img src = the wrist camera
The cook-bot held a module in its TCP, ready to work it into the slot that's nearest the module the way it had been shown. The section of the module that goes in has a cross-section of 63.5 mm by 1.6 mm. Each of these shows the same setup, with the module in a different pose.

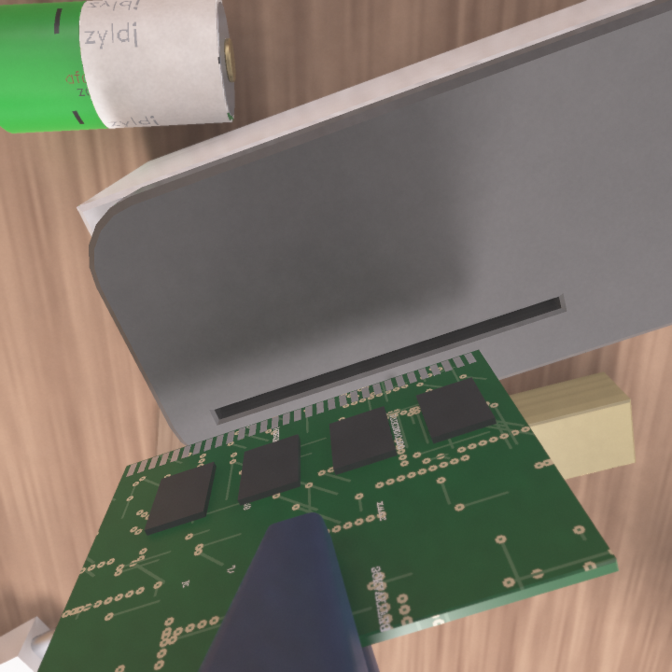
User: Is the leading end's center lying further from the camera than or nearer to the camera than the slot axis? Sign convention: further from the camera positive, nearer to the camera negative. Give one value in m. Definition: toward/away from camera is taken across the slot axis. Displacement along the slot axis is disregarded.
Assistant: 0.0043
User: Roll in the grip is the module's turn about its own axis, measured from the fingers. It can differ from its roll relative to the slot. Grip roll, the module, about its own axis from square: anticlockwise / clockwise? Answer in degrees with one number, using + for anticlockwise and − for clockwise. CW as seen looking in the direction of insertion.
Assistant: 0.0
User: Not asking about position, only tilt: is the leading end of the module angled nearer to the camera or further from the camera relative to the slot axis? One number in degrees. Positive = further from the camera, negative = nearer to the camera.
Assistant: 0.7

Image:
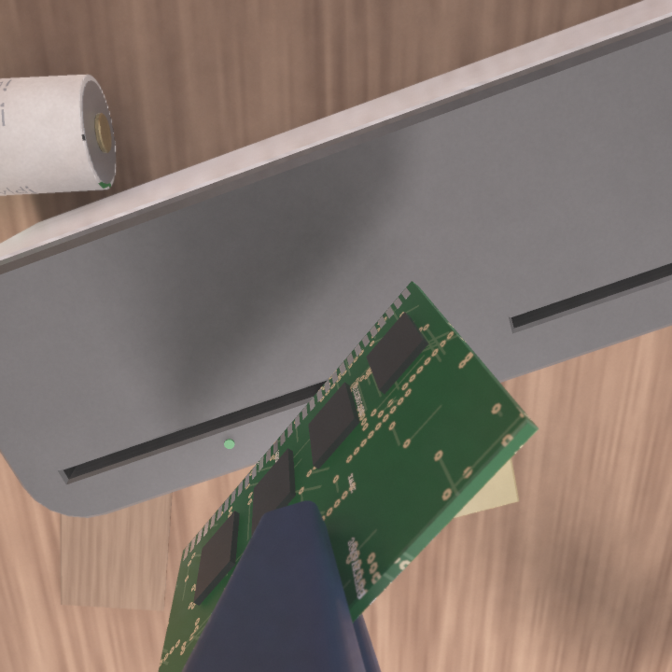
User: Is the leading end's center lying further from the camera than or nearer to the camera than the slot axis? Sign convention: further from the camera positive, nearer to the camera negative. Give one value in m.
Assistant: -0.0073
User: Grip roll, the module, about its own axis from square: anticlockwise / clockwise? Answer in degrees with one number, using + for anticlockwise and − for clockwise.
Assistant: 31.7
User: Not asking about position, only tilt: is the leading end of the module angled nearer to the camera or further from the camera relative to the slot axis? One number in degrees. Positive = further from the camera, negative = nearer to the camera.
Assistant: 2.5
